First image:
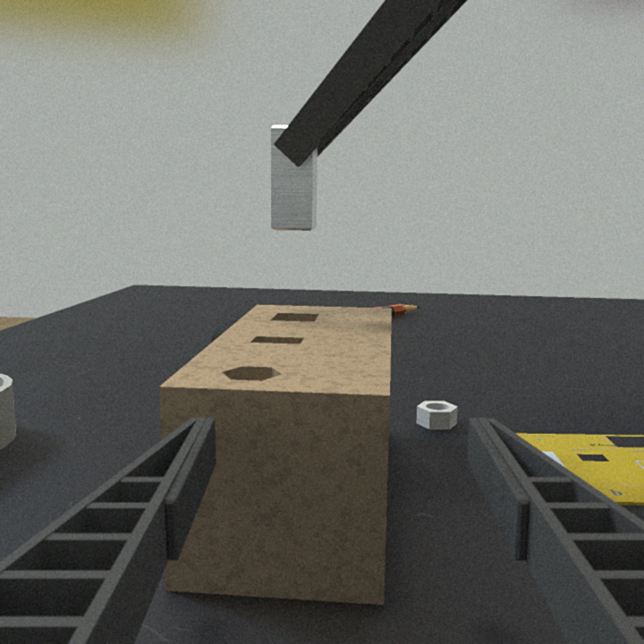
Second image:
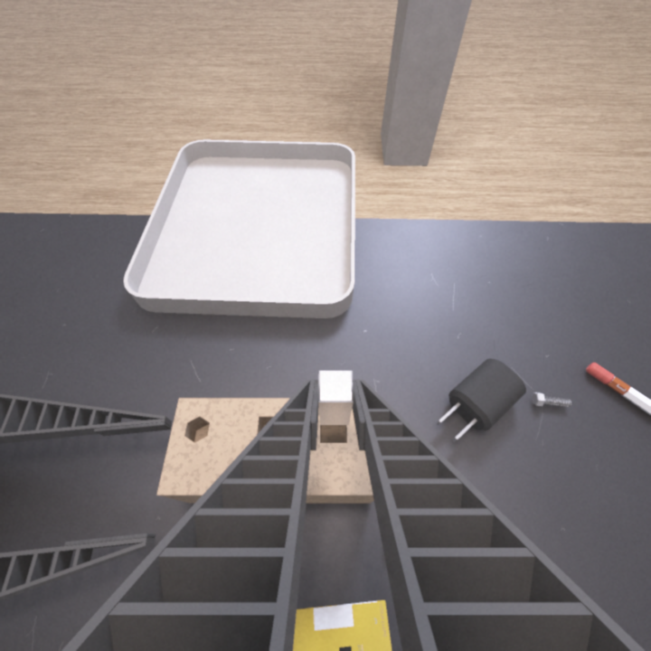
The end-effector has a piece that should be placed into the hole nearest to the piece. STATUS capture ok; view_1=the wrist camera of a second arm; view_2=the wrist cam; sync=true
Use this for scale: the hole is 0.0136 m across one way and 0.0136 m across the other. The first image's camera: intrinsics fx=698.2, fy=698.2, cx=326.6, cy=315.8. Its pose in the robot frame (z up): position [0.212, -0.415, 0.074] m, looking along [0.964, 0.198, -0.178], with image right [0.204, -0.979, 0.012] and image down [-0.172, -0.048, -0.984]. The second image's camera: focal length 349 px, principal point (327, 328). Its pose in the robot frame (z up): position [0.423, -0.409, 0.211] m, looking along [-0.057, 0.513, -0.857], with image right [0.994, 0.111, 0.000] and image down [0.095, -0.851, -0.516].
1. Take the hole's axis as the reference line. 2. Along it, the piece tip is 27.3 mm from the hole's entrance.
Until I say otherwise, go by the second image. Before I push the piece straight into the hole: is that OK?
Yes. It's lined up and straight, so push it straight in.
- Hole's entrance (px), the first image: (295, 317)
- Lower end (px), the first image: (294, 229)
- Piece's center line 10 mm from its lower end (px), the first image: (294, 196)
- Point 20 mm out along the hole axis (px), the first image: (295, 253)
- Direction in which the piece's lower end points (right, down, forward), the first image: [-0.01, 0.98, 0.18]
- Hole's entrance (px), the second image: (333, 429)
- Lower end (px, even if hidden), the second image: (334, 411)
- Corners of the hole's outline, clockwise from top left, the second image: (320, 415), (346, 415), (347, 443), (319, 443)
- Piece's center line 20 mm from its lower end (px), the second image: (335, 395)
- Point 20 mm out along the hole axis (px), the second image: (334, 417)
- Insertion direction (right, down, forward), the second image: [0.00, 0.52, 0.86]
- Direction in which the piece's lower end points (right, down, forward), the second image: [0.00, 0.52, 0.86]
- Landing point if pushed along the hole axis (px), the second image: (333, 428)
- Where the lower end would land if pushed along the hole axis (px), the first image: (294, 317)
